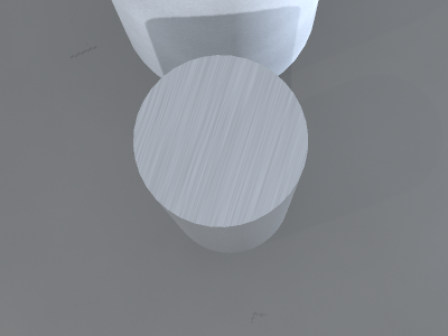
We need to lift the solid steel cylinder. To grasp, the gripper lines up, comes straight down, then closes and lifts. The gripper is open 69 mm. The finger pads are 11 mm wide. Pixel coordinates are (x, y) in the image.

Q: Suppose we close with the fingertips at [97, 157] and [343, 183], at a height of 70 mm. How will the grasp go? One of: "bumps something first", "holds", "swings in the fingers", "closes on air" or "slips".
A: holds
